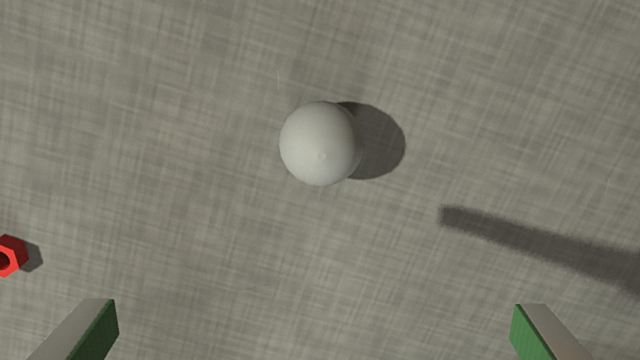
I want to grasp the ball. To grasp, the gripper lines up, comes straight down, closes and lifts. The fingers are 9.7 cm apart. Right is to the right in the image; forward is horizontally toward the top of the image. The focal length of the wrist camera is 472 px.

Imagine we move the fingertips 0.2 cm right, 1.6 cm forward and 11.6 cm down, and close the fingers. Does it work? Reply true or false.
true

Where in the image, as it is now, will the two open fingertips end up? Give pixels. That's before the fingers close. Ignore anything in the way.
[216, 132] and [424, 135]

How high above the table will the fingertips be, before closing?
2.2 cm

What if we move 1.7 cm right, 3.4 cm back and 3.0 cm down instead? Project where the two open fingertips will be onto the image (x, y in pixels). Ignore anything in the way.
[219, 346] and [512, 350]

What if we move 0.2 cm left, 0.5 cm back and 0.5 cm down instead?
[119, 320] and [492, 324]

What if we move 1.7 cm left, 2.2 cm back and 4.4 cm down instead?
[129, 290] and [406, 294]

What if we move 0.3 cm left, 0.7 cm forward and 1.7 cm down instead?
[129, 257] and [480, 261]

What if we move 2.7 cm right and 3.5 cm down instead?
[248, 247] and [554, 251]

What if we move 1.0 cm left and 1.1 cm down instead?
[97, 292] and [460, 296]

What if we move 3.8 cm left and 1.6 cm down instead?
[1, 281] and [351, 285]

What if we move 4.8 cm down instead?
[173, 230] and [457, 233]
